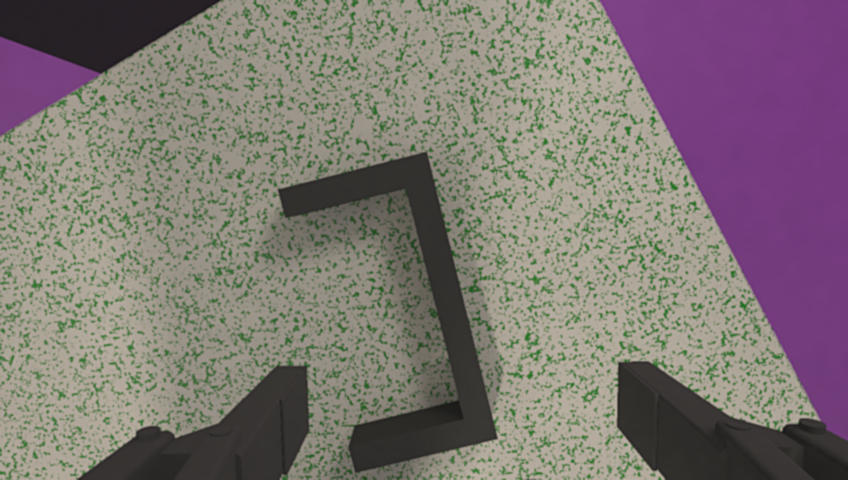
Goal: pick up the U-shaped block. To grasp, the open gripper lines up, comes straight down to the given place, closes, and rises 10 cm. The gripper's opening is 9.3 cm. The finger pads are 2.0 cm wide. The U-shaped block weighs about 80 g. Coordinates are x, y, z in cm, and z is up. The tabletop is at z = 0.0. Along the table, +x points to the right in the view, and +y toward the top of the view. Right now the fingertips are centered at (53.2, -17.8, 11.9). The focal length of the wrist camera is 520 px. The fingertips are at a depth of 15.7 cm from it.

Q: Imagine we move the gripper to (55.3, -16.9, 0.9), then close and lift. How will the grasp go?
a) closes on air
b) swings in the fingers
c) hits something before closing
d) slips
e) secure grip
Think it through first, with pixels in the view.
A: Open fingertips: (397, 297) and (580, 294)
Their height above the table: 0.9 cm
Way in: clear.
The fingers overlap it by 1.5 cm from their tips.
Width at the pads: 1.4 cm
Once gripped, the pads press on it head-on.
Weight: about 80 g
Center of mass: (416, 305), 1.6 cm horizontally from the middle of where it's gripped
The pads can hold that.
Answer: e
